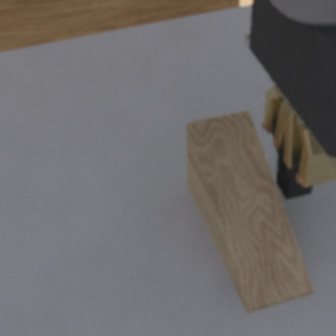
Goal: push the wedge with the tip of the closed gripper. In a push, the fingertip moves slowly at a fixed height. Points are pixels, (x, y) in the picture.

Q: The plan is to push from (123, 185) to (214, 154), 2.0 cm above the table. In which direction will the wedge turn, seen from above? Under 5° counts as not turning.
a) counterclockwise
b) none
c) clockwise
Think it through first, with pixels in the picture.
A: In the picture, it goes mostly right.
The center of mass is at (237, 197). Projected to the push's height, it's at (237, 191).
The push's line passes above the center of mass.
Pushing right, above the center of mass, turns it clockwise.
Answer: c
